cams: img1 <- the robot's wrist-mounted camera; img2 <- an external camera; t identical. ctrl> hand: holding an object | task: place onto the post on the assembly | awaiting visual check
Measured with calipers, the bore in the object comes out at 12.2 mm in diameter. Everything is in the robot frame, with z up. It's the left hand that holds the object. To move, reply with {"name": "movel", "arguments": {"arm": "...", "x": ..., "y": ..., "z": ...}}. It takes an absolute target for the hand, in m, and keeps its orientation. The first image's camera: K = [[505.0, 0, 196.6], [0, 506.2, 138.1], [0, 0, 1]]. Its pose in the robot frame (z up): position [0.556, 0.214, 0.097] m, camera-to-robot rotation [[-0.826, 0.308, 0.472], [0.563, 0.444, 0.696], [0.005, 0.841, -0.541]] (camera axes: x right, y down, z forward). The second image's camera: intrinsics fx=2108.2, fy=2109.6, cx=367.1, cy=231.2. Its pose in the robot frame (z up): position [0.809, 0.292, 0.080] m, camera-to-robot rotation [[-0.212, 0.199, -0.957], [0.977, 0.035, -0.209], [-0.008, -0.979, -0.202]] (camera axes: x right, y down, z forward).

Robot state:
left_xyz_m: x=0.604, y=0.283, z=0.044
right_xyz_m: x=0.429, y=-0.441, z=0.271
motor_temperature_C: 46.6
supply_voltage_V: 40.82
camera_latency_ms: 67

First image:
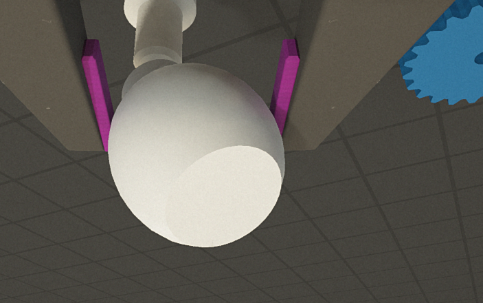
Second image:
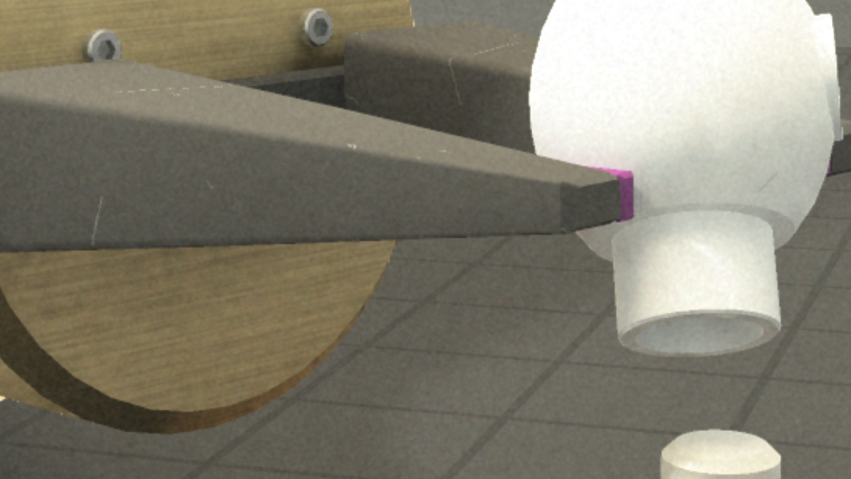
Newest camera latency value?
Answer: 67 ms

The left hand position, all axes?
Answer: x=0.604, y=0.283, z=0.044

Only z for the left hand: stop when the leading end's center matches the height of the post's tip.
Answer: {"name": "movel", "arguments": {"arm": "left", "x": 0.604, "y": 0.283, "z": 0.034}}
